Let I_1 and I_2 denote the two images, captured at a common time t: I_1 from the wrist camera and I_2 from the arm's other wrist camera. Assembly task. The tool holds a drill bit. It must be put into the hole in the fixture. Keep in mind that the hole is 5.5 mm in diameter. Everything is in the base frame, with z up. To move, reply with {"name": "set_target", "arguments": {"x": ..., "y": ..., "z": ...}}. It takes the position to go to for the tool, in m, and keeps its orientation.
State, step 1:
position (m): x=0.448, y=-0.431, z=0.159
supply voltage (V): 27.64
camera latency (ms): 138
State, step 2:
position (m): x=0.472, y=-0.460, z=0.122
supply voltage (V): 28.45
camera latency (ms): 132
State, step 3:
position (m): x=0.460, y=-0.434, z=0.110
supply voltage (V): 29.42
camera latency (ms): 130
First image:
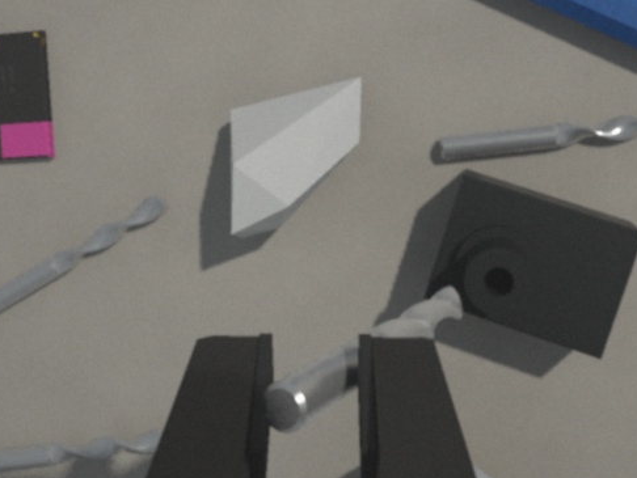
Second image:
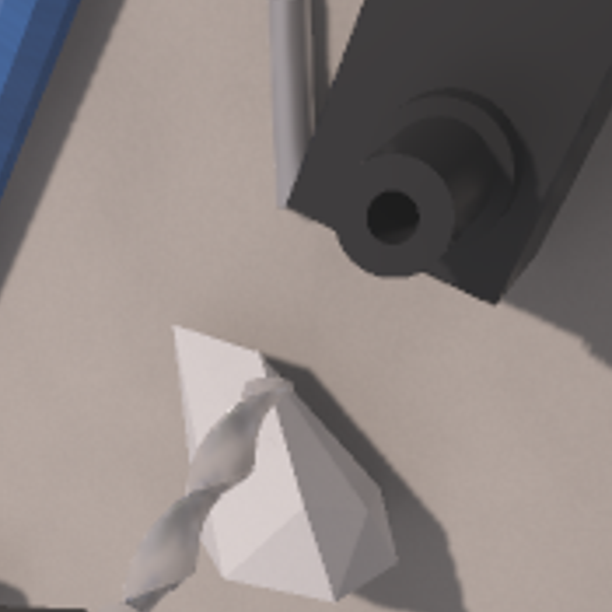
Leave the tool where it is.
{"name": "set_target", "arguments": {"x": 0.460, "y": -0.434, "z": 0.110}}
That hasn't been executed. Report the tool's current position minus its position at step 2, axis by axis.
x=-0.012, y=0.026, z=-0.012
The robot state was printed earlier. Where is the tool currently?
x=0.460, y=-0.434, z=0.110
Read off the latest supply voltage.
29.42 V
